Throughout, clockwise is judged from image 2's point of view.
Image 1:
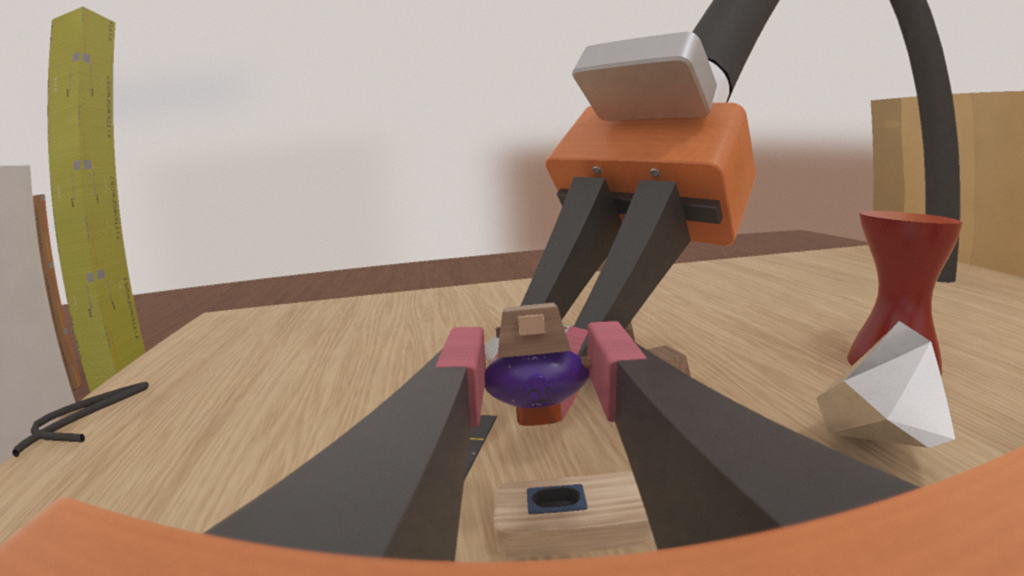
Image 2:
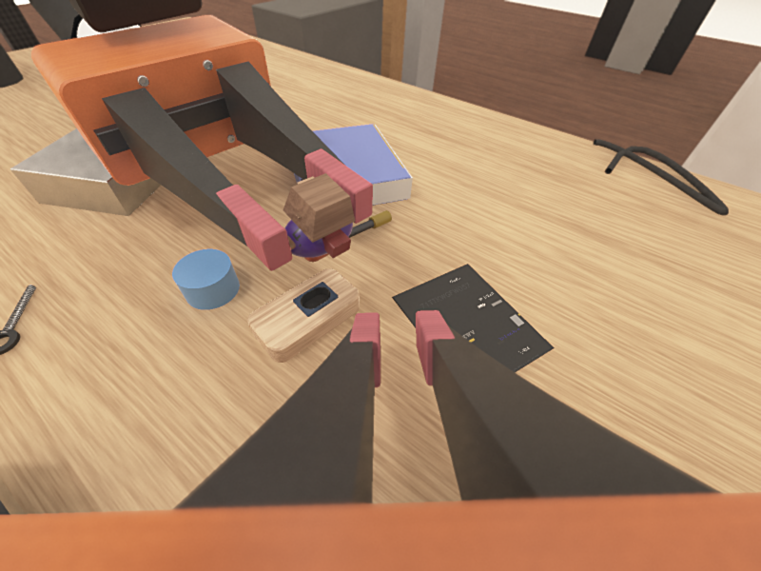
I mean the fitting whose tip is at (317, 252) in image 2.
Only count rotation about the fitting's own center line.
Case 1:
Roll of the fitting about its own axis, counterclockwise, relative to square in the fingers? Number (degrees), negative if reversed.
-0.4
